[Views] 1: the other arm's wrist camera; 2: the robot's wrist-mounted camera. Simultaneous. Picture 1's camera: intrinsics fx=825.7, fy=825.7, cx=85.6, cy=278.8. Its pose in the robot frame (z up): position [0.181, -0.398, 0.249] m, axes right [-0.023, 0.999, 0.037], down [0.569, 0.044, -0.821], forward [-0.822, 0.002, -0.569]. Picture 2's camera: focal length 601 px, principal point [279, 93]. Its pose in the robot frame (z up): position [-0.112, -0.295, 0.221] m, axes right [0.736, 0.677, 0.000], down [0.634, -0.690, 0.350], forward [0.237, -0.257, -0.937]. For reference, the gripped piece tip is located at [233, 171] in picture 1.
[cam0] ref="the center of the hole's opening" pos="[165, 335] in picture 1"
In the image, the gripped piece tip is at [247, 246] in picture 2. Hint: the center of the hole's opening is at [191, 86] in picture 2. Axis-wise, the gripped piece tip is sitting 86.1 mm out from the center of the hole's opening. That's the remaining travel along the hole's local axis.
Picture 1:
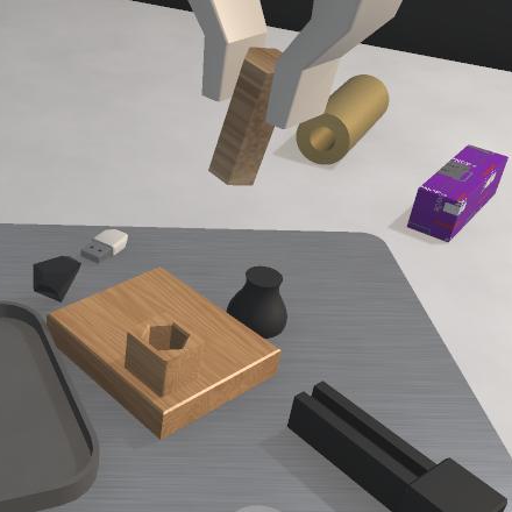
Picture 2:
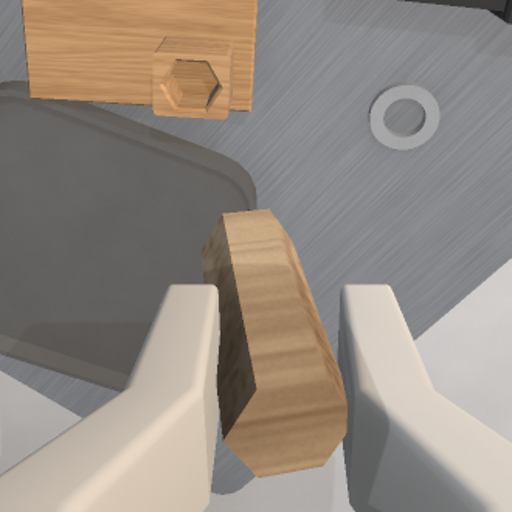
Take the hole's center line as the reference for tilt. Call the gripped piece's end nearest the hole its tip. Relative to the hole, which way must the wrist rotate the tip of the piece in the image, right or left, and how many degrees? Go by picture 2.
Right, 11 degrees
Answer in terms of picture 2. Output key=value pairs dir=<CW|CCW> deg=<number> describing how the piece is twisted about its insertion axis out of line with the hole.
dir=CCW deg=4
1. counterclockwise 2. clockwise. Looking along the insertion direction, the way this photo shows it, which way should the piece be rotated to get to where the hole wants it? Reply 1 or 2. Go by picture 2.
2
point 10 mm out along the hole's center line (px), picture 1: [167, 316]
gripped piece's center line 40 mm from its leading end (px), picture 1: [269, 65]
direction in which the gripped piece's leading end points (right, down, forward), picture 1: [-0.16, 0.72, 0.67]
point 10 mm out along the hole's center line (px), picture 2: [186, 97]
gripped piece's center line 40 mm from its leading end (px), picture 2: [289, 419]
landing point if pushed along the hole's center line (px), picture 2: [260, 91]
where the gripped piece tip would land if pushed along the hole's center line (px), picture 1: [202, 365]
